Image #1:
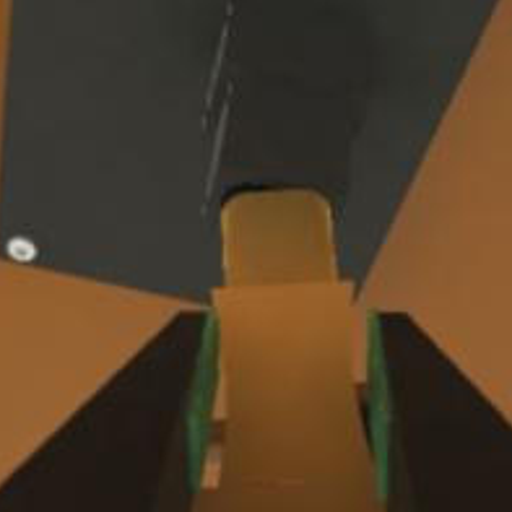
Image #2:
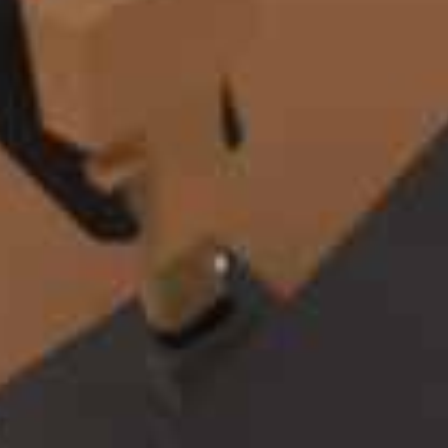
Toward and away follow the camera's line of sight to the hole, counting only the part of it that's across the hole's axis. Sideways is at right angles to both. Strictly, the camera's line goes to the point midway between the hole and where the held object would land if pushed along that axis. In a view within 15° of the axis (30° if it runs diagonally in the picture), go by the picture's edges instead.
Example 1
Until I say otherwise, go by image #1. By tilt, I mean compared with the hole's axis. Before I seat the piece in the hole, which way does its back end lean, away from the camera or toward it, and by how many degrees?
Away from the camera, by 2 degrees.

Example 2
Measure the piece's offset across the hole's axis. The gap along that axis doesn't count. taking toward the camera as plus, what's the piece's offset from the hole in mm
+2.1 mm

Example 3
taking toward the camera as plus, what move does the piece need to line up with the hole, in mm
-2.1 mm

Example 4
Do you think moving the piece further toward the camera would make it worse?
Yes

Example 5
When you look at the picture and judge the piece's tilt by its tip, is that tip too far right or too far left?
The tip is too far left.

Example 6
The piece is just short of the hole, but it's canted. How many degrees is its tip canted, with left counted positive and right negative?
+8°

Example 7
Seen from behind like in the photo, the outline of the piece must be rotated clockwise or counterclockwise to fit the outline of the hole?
clockwise

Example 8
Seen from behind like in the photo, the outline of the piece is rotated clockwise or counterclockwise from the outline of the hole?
counterclockwise
